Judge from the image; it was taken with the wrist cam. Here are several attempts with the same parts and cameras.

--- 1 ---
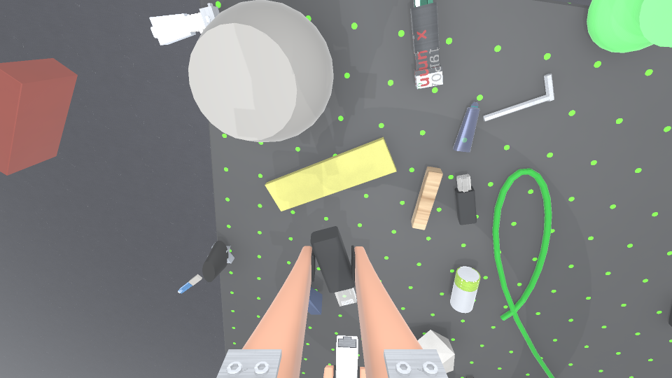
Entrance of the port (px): (347, 343)
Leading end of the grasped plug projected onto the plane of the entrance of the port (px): (347, 343)
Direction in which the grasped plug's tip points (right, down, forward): [0.28, 0.88, 0.39]

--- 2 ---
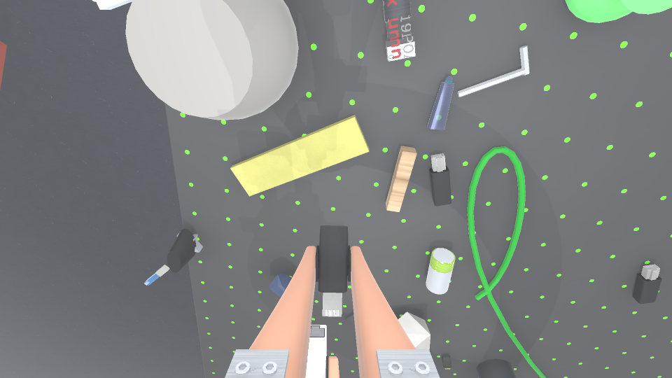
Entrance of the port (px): (314, 332)
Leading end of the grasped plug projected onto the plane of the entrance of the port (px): (331, 341)
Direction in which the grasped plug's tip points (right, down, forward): [-0.02, 1.00, -0.06]

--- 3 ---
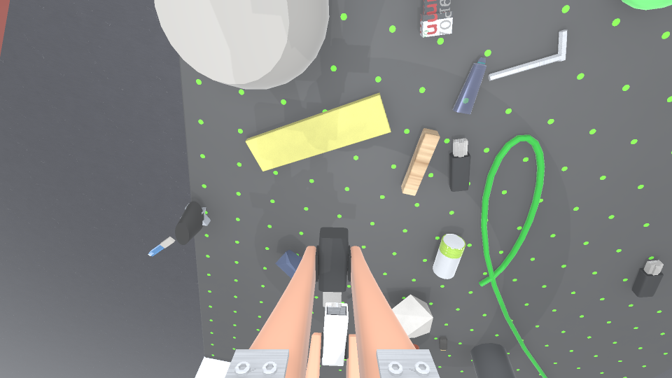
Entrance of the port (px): (336, 310)
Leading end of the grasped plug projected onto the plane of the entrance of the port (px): (331, 306)
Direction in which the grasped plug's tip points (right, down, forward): [-0.03, 0.93, 0.37]

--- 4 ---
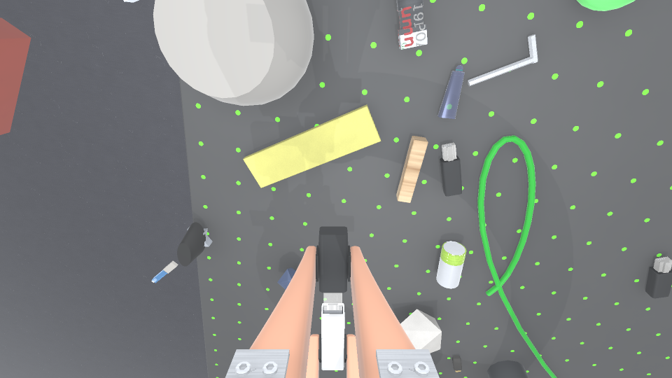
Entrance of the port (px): (333, 309)
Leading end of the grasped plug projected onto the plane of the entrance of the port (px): (333, 309)
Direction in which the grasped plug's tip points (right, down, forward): [-0.01, 0.96, 0.27]

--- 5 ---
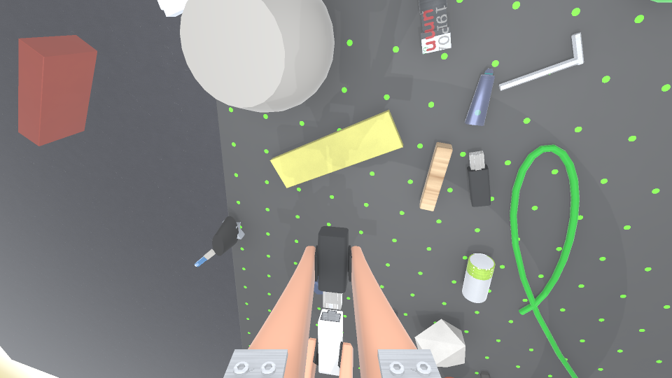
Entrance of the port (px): (330, 316)
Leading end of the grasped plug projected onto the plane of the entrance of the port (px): (332, 317)
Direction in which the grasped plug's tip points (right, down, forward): [-0.01, 0.95, 0.33]

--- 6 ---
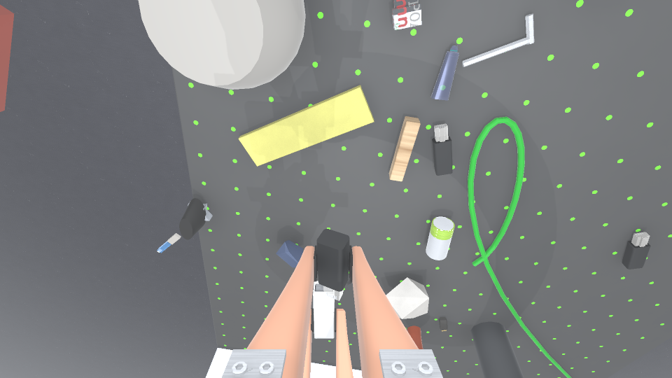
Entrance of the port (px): (324, 287)
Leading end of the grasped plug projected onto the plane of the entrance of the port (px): (333, 295)
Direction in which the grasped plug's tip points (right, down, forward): [0.00, 0.80, 0.59]

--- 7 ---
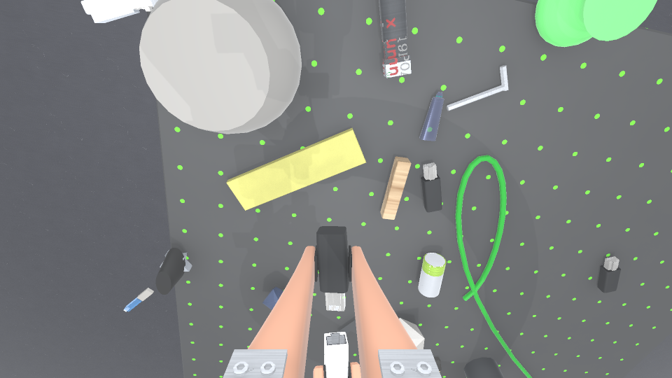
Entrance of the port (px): (336, 339)
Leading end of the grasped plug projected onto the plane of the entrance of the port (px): (335, 338)
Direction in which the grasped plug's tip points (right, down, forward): [0.05, 0.97, 0.25]

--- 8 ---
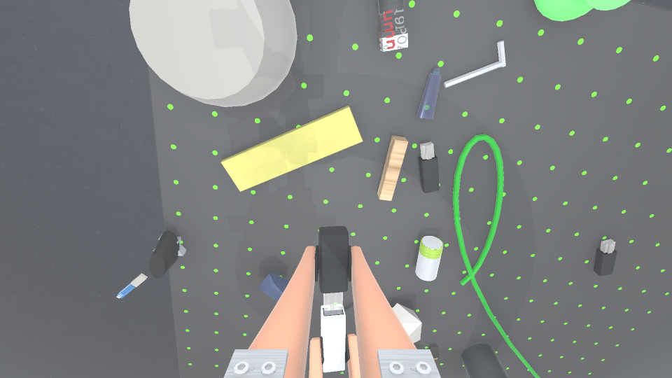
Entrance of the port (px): (333, 311)
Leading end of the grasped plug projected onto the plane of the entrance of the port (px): (333, 311)
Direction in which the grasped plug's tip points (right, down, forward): [-0.01, 0.96, 0.27]
